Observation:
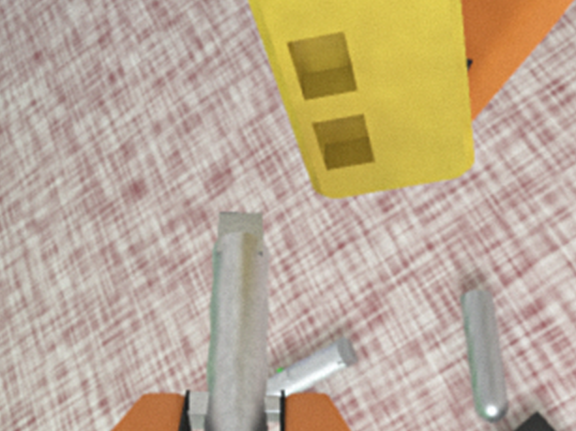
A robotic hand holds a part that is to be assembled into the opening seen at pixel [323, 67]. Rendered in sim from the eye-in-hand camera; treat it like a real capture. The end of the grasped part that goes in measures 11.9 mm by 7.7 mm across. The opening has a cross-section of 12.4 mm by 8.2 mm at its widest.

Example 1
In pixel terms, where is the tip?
(241, 230)

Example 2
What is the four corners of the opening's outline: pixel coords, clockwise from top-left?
(286, 42), (343, 31), (358, 90), (304, 100)

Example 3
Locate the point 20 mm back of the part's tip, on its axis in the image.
(238, 328)

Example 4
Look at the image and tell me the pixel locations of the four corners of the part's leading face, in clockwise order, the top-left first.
(219, 212), (261, 212), (262, 247), (222, 247)

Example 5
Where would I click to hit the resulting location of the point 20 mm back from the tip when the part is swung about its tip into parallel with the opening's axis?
(244, 328)

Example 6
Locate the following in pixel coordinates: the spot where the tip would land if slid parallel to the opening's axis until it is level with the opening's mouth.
(241, 226)

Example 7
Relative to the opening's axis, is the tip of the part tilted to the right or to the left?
Right

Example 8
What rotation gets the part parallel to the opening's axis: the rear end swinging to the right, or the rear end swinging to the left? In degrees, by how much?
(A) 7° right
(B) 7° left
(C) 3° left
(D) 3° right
D

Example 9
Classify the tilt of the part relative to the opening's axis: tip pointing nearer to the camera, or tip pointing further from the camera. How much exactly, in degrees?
0°

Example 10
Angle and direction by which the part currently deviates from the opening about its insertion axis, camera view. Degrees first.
13° clockwise

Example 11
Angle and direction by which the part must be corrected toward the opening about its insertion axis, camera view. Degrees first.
13° counterclockwise

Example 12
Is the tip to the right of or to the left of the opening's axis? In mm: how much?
Left, 14.6 mm

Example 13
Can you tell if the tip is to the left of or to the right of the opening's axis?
Left

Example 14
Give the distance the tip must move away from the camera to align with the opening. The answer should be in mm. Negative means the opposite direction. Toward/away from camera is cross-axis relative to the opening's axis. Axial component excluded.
-39.4

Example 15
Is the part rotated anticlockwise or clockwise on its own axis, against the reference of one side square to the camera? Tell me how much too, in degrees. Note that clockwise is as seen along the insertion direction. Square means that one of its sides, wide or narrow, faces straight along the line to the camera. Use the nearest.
Anticlockwise, 3°
